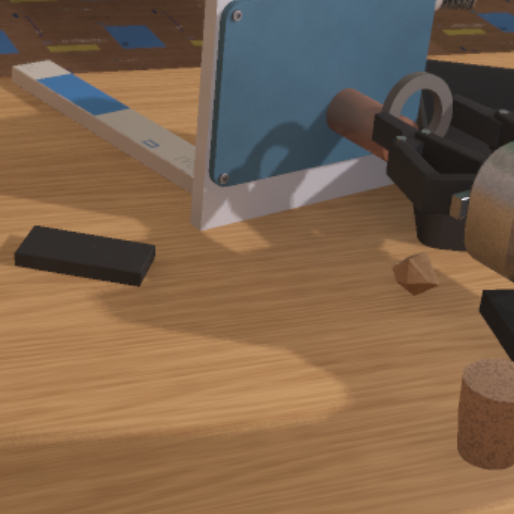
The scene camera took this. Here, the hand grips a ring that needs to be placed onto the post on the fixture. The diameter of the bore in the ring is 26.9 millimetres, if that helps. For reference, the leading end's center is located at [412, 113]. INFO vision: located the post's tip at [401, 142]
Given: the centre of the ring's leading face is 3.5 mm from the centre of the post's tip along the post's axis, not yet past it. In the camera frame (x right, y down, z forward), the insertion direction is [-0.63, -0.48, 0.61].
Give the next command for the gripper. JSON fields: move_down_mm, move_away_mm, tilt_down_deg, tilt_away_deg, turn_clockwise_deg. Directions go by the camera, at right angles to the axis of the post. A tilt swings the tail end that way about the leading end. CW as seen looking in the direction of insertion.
{"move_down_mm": 14.8, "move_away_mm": 6.7, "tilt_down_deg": 3, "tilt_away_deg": 6, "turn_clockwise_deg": 0}

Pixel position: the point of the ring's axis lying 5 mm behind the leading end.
[419, 116]

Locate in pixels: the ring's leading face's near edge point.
[385, 98]

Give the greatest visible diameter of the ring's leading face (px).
86

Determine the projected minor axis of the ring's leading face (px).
61

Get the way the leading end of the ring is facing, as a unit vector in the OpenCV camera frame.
[-0.59, -0.42, 0.69]

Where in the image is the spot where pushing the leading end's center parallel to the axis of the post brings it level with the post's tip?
[408, 110]
